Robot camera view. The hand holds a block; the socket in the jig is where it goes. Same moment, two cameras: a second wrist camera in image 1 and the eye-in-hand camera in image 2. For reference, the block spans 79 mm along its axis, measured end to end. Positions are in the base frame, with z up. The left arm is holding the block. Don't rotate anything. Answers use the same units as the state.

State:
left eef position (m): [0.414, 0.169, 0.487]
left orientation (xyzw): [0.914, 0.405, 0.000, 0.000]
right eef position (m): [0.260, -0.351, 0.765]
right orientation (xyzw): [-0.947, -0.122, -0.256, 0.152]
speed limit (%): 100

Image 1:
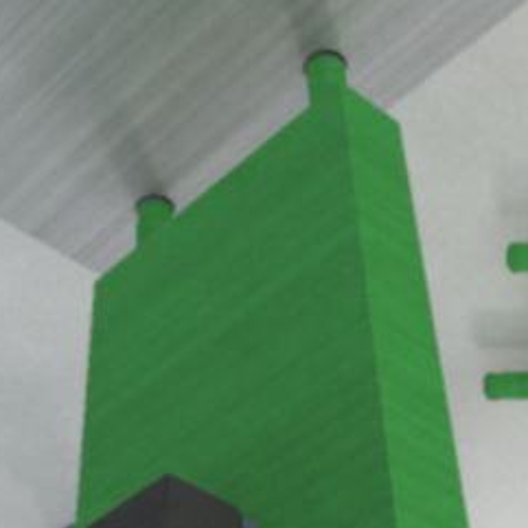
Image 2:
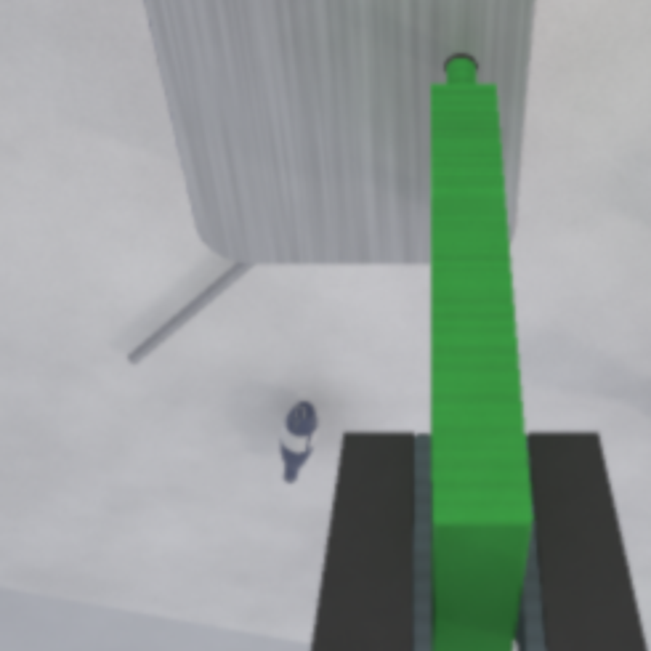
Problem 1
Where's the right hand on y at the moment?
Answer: -0.351

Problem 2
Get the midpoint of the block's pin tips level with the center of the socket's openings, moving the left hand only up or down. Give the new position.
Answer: [0.414, 0.169, 0.487]

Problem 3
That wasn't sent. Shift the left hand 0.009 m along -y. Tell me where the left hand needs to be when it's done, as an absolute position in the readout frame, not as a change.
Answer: [0.414, 0.160, 0.487]
